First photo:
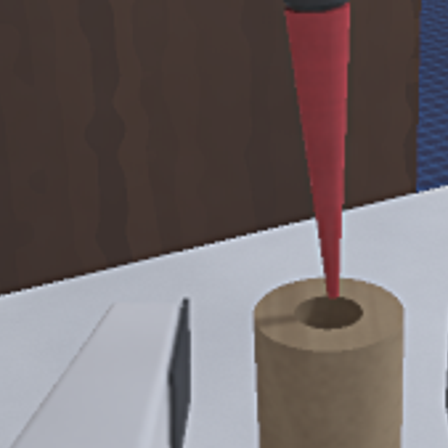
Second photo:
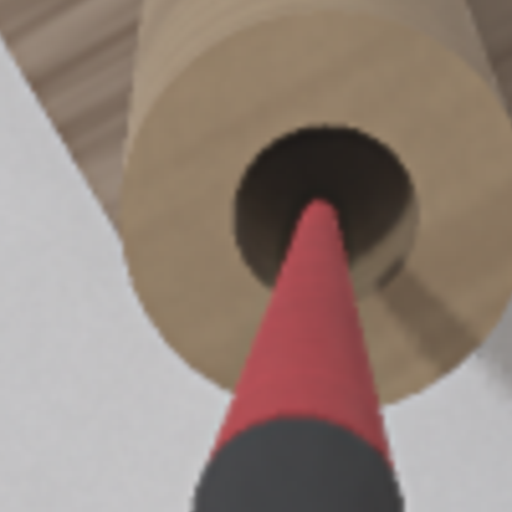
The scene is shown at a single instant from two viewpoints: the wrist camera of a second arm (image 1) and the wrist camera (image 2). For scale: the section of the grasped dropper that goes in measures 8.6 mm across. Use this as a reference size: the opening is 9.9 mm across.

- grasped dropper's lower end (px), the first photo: (333, 295)
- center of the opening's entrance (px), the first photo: (328, 312)
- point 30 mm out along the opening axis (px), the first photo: (326, 116)
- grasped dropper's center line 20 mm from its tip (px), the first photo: (325, 162)
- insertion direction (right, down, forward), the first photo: [0.02, 0.88, 0.48]
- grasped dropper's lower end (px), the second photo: (319, 217)
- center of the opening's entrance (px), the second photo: (325, 216)
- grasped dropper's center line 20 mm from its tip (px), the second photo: (310, 341)
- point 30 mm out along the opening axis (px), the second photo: (344, 365)
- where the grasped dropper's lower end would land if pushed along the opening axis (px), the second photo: (318, 206)
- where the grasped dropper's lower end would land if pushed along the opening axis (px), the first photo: (333, 311)
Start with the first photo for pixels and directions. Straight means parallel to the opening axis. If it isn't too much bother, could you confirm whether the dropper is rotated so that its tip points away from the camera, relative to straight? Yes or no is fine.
No
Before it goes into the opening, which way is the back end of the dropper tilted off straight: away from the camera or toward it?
The back end is tilted 4° away from the camera.
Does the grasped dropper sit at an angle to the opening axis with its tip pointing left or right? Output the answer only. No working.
right
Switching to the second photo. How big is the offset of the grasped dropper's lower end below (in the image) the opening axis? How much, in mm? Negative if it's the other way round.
-0.5
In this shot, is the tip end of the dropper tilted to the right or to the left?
It's tilted to the right.
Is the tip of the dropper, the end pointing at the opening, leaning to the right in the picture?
Yes
